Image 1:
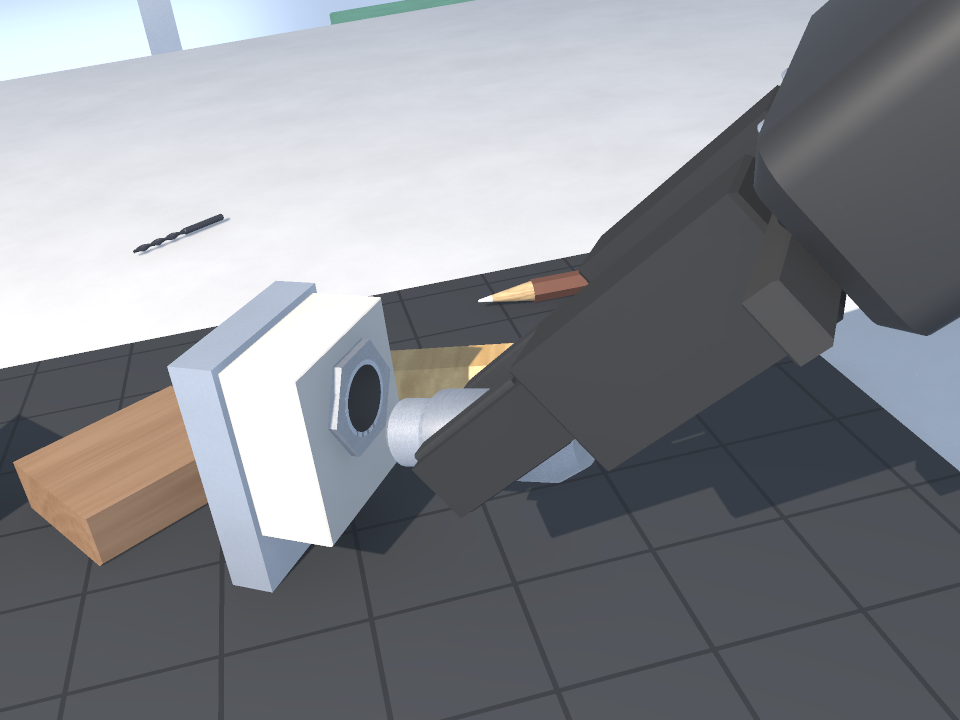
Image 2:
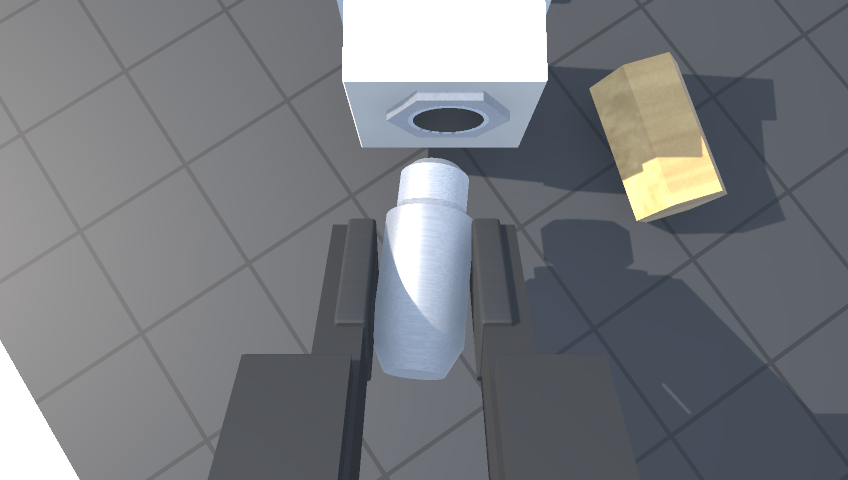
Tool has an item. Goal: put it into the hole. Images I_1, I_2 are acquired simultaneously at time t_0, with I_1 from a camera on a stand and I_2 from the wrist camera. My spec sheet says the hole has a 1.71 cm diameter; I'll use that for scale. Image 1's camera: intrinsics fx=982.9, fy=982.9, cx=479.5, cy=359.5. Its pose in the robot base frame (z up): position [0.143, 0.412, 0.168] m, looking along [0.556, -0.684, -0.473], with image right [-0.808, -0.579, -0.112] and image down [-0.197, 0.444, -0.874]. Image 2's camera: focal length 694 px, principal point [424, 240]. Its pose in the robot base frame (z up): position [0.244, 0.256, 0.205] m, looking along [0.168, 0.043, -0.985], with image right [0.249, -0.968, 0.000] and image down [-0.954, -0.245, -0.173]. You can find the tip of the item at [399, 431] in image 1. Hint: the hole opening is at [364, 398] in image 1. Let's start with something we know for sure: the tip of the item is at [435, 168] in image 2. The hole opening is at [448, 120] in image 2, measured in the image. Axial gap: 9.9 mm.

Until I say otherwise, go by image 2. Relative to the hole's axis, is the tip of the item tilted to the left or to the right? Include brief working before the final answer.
Tip at [435, 168]
50 mm back along its center line: [414, 370]
If it were straight, that would be at [436, 374]
The difference has a component of 21.2 px to the left
At about 4.37 px/mm, that's 21.2 / 4.37 = 4.9 mm
Its tail end leans asin(4.9 / 50) = 6° that way, so its tip points to the right
So: right
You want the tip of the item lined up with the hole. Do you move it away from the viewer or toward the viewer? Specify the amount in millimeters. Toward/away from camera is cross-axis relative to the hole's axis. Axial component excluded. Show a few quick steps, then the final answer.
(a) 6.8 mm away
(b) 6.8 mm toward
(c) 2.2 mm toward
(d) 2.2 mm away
Image 2: tip at [435, 168], hole at [448, 120]
Image 1: tip at [399, 431], hole at [364, 398]
Let g be the gap along the axis, d the offset away from image 2's camera, and s the offset to the right in image 2
s ≈ -3.1 mm
In image 2 it looks 11.7 mm out along the axis: 0.94 g + 0.34 d = 11.7
In image 1 it looks 7.4 mm across the axis (down is positive): 0.82 d - 0.58 s = 7.4
Solving: g = 10.0 mm, d = 6.8 mm
So: b
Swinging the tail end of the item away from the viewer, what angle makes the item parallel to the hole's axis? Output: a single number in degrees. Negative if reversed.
10
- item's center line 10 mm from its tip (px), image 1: [433, 432]
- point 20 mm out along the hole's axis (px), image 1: [437, 405]
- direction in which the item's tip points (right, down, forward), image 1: [-0.85, 0.02, 0.52]
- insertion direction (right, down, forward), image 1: [-0.93, -0.08, 0.37]
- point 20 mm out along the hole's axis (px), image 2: [448, 201]
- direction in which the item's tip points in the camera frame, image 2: [0.10, -0.94, 0.34]
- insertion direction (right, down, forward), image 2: [0.00, -0.98, 0.17]
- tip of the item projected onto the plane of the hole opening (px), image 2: [435, 130]
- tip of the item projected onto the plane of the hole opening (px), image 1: [364, 427]
